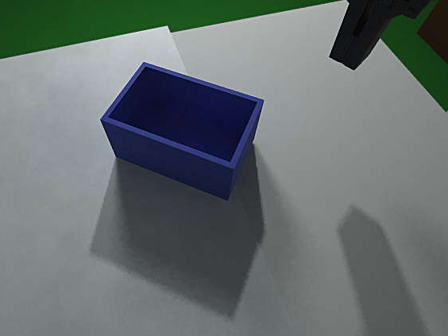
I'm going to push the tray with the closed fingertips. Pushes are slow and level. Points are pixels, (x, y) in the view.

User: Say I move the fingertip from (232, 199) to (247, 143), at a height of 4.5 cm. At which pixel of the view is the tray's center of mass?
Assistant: (185, 133)

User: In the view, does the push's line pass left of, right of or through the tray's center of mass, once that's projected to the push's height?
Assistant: Right of it

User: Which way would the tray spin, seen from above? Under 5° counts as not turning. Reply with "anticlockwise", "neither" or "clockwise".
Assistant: anticlockwise
